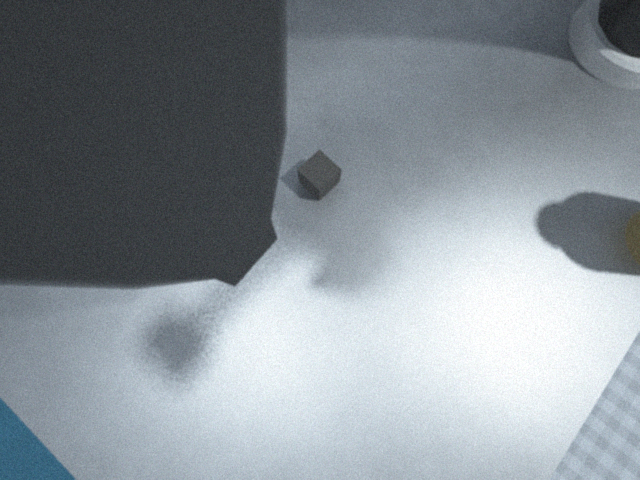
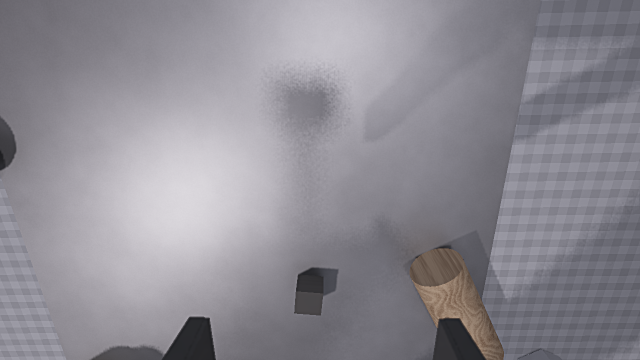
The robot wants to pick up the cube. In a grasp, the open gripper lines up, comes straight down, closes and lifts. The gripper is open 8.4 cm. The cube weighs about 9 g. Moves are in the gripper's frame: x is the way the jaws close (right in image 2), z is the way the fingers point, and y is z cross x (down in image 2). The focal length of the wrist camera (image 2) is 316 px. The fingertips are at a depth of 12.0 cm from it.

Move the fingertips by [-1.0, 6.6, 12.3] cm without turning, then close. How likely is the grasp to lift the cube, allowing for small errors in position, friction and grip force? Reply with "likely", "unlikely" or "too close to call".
likely

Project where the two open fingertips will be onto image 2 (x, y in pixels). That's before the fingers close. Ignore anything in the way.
[260, 281] and [363, 281]

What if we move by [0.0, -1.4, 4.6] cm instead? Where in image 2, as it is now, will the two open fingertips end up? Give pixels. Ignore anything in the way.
[240, 244] and [407, 244]

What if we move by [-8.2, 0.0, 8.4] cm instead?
[127, 232] and [260, 232]

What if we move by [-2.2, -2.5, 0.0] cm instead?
[143, 284] and [379, 285]
